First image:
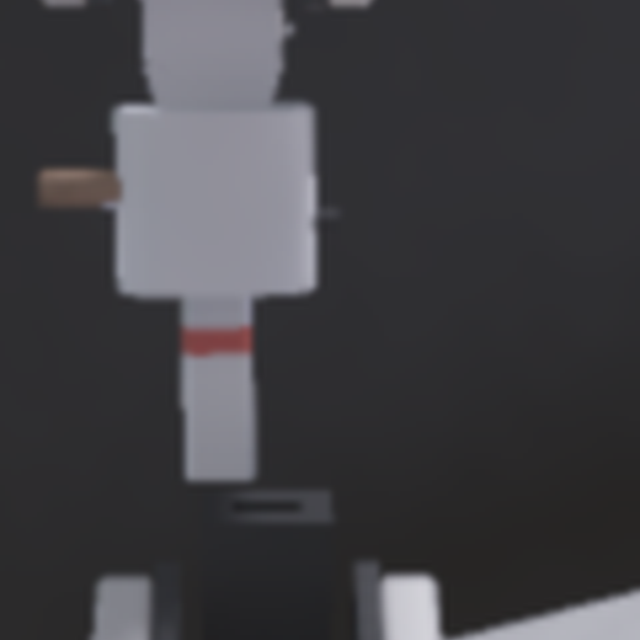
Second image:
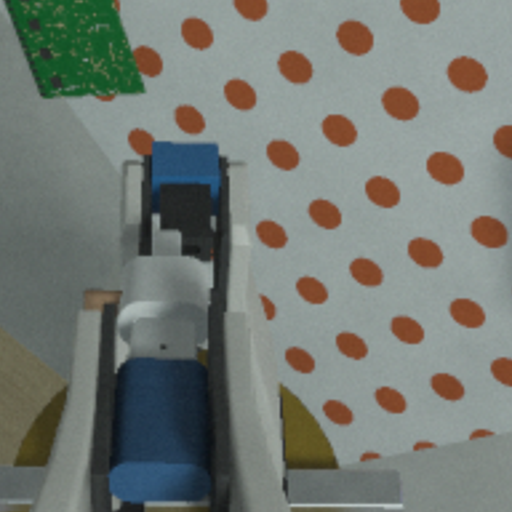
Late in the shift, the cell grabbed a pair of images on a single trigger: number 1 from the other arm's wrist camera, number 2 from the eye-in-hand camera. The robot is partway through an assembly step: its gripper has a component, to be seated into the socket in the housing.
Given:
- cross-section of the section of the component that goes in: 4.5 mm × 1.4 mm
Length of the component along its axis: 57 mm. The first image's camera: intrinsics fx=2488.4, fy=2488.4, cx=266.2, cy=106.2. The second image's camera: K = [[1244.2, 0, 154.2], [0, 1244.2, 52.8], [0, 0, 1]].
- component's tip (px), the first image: (219, 478)
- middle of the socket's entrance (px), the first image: (266, 506)
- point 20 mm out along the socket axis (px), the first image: (266, 215)
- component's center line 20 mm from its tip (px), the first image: (215, 184)
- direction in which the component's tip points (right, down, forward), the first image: [0.01, 1.00, 0.07]
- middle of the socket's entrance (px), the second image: (186, 249)
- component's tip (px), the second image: (166, 233)
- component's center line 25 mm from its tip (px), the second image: (164, 325)
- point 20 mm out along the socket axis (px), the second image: (187, 338)
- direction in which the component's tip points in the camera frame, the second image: [0.02, -0.38, 0.92]
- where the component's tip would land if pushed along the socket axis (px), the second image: (166, 231)
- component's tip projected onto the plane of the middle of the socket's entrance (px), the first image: (220, 485)

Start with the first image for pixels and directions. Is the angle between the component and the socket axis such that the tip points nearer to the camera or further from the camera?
nearer

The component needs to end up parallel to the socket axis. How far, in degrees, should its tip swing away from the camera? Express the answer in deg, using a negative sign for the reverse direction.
9

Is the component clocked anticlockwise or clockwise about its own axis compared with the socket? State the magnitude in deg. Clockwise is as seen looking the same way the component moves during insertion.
Can't tell exactly from this view: somewhere between 12° clockwise and 18° anticlockwise. I'd look again from closer, or from another side.

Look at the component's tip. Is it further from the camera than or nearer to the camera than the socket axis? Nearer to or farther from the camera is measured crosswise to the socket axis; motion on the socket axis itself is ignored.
further

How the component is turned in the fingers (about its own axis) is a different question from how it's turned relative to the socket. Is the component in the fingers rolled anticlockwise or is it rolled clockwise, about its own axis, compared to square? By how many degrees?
Unclear from this view: somewhere between 8° clockwise and 21° anticlockwise. A closer look or another angle would help.
